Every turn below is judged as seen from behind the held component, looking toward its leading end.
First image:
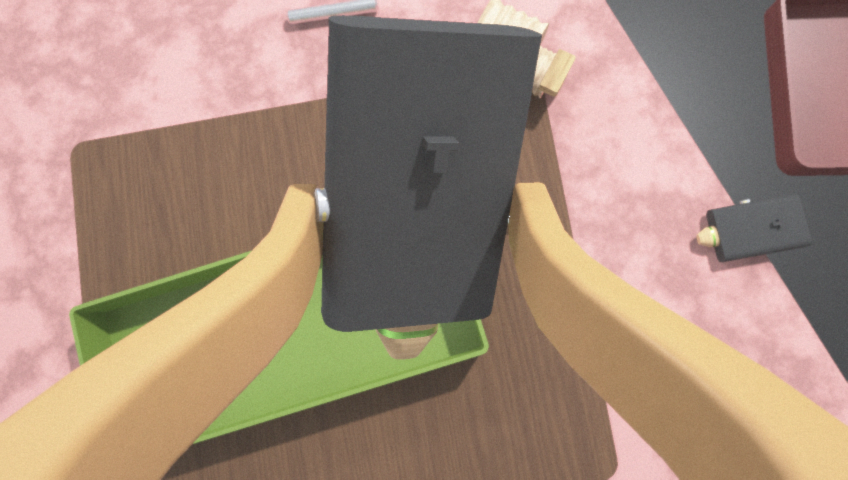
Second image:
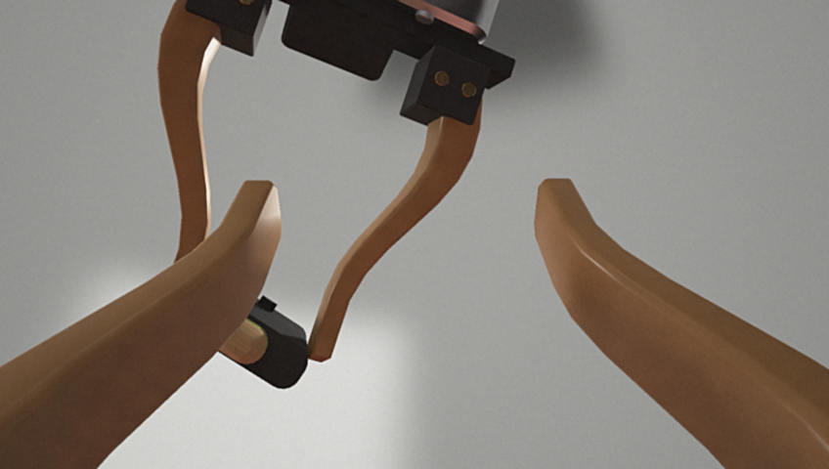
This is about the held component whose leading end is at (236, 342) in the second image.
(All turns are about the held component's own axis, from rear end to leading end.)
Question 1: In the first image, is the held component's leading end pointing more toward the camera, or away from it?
Away
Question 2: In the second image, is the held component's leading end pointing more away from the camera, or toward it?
Toward
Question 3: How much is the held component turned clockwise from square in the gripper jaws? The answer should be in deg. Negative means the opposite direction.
-16
